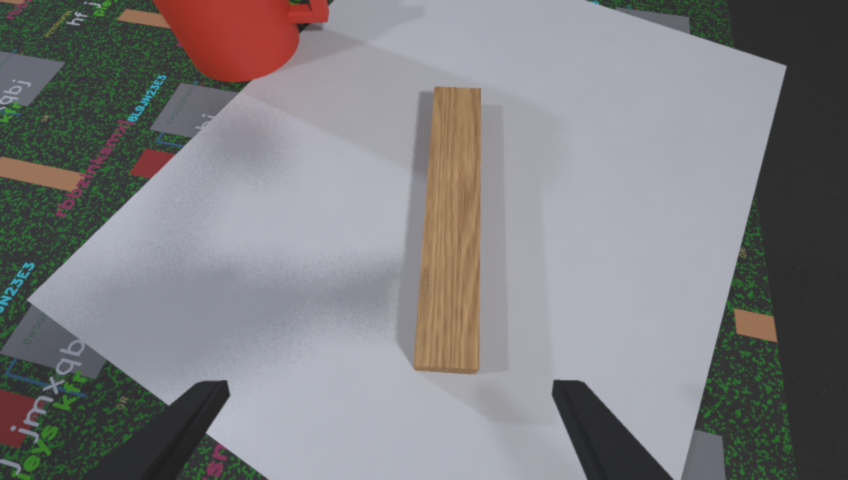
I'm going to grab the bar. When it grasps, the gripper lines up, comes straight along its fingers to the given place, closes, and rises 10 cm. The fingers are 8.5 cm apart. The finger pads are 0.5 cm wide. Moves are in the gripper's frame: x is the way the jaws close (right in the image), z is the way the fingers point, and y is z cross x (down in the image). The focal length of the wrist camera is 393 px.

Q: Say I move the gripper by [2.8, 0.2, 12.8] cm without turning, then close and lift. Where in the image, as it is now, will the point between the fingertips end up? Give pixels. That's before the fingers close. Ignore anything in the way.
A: [459, 235]

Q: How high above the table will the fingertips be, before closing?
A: 0.9 cm

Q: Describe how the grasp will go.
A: It's held firmly, and lifts cleanly.

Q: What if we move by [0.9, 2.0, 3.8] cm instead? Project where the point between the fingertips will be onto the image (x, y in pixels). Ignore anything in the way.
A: [425, 360]

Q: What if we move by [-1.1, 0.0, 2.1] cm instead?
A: [359, 341]

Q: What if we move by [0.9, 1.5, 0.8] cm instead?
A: [423, 408]

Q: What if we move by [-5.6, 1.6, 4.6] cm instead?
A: [258, 339]

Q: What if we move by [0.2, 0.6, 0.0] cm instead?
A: [396, 403]

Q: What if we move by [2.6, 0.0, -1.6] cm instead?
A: [499, 437]
